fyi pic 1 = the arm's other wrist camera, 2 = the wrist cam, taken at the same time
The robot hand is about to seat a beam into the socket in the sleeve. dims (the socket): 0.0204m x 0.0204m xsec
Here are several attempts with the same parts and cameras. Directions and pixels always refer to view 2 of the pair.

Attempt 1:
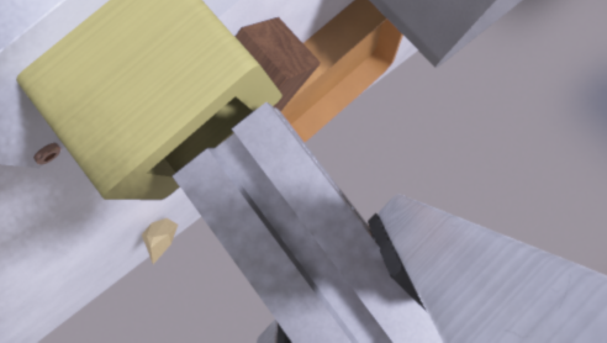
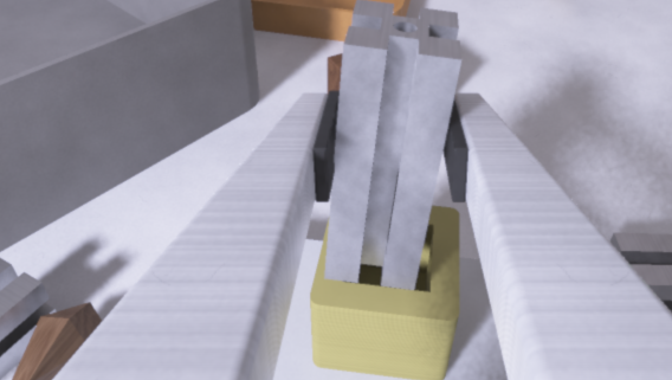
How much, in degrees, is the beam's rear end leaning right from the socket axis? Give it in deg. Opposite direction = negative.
3.3
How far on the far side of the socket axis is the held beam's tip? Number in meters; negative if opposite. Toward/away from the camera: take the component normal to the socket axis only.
-0.003
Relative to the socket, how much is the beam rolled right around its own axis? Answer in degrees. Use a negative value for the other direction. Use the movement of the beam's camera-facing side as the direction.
1.7
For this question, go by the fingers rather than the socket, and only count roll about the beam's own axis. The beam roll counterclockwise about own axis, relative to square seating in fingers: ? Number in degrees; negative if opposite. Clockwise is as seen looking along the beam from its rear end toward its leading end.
-3.7
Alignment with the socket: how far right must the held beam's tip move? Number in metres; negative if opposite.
0.004
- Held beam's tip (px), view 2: (373, 250)
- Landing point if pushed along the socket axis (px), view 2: (372, 261)

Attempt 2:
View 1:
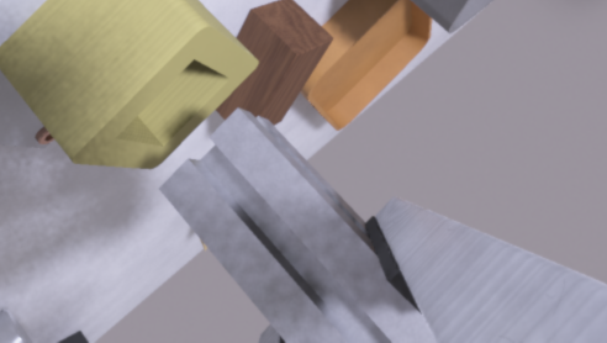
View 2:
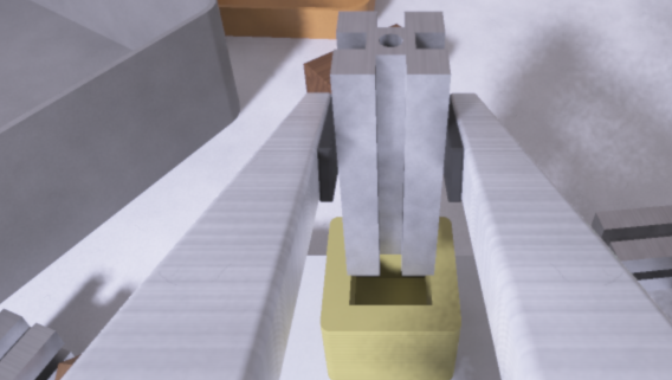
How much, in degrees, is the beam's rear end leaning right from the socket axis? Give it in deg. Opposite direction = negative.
0.0
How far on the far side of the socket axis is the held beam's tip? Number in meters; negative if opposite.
0.000
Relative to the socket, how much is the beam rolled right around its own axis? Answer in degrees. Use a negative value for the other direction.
0.0
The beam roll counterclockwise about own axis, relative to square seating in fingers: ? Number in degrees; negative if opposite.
0.0
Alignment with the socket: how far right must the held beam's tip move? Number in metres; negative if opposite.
0.000
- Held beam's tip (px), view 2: (390, 238)
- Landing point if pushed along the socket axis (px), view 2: (390, 268)

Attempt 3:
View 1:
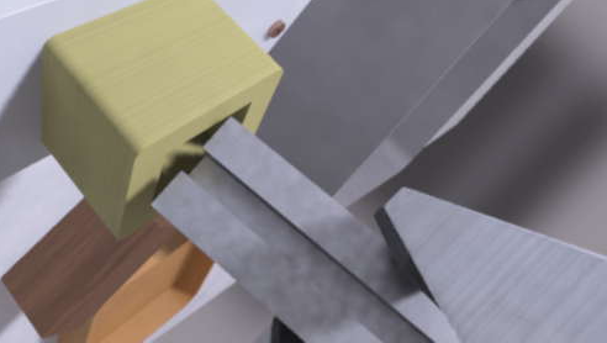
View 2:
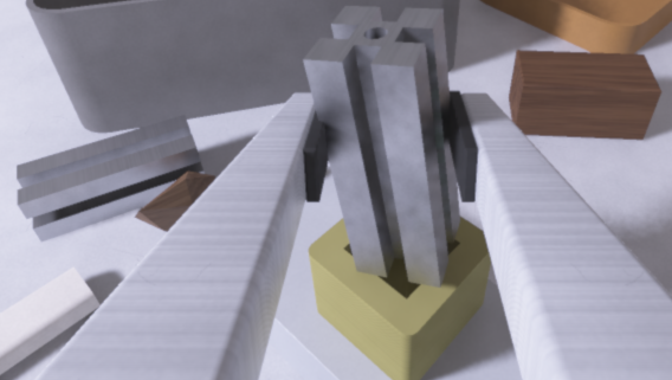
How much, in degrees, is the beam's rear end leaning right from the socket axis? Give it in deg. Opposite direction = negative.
-7.5
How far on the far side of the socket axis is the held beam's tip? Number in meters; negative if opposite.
-0.002
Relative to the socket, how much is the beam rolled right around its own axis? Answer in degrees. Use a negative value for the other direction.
23.9
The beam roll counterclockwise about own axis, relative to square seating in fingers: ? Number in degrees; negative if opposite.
-18.1
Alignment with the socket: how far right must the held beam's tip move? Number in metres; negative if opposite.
-0.002
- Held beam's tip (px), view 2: (410, 245)
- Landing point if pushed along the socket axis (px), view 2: (410, 251)

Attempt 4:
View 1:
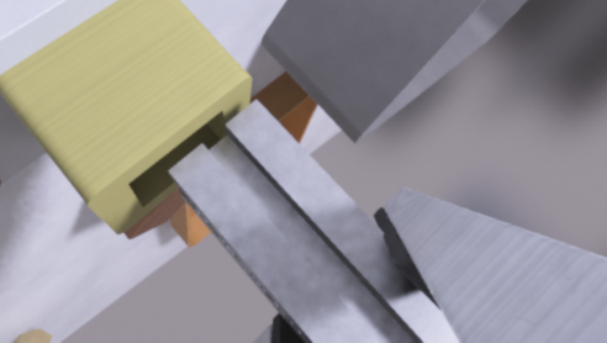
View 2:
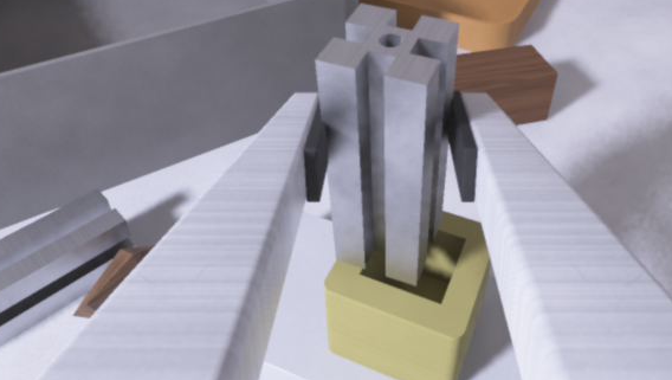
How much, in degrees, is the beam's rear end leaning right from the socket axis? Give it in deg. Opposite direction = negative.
-1.3
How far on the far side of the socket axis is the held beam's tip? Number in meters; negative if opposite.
0.002
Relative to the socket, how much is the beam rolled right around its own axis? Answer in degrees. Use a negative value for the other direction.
1.7
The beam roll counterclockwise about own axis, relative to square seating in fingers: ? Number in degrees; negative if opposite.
-20.6
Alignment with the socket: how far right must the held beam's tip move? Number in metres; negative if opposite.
0.006
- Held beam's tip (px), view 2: (390, 238)
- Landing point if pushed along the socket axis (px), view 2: (390, 247)
